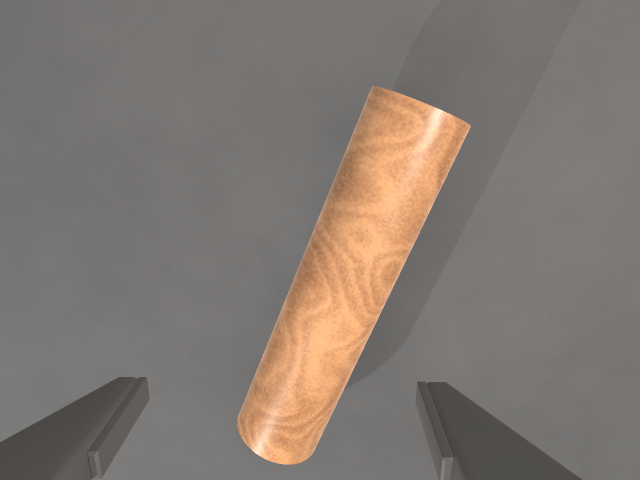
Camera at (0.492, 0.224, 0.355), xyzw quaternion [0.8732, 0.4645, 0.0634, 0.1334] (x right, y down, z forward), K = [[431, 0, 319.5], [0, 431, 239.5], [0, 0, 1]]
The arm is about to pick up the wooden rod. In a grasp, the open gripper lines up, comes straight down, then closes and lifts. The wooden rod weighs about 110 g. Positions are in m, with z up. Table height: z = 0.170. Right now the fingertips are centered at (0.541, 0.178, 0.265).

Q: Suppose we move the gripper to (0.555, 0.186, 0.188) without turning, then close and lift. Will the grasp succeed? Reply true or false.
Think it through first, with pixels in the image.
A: Open fingertips: (256, 289) and (412, 291)
Their height above the table: 0.018 m
Way in: clear.
The fingers overlap it by 0.021 m from their tips.
Width at the pads: 0.043 m
Once gripped, the pads press on it about 20° from head-on.
Weight: about 110 g
Center of mass: (340, 287), 0.002 m horizontally from the middle of where it's gripped
The pads can hold that.
Answer: true

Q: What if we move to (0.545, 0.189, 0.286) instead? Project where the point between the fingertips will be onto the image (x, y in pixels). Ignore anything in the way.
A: (325, 445)

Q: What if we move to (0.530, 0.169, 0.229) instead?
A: (247, 308)
